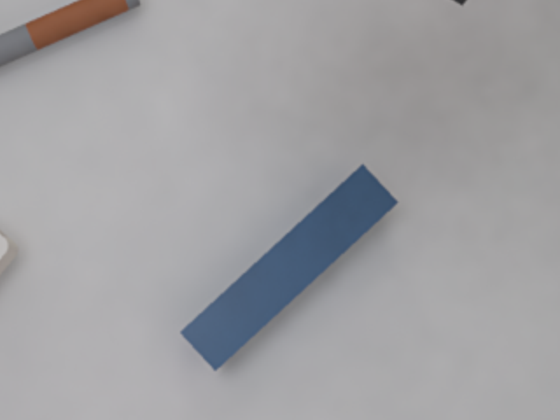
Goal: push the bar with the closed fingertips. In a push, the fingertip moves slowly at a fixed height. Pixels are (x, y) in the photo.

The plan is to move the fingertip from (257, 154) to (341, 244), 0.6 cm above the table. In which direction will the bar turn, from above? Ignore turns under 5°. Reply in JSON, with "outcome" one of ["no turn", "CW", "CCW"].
{"outcome": "CW"}
